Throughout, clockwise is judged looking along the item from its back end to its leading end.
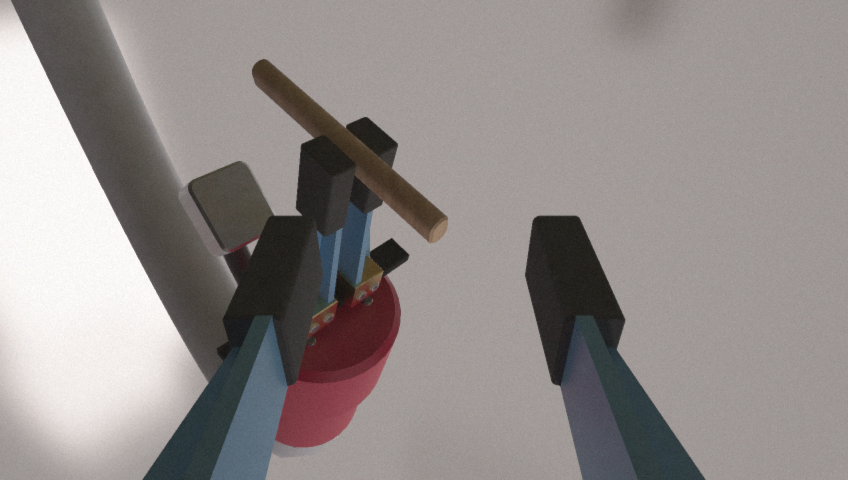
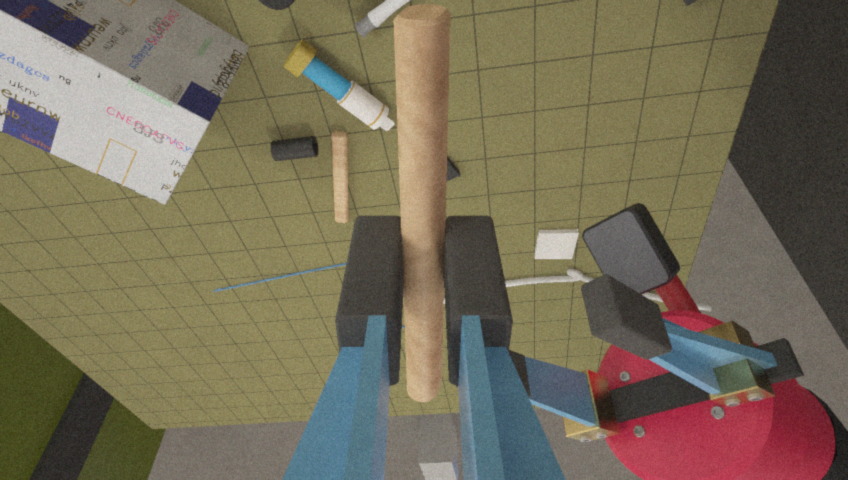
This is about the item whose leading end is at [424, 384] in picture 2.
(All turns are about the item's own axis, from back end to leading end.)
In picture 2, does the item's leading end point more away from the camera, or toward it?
away
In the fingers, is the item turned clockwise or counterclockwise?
clockwise
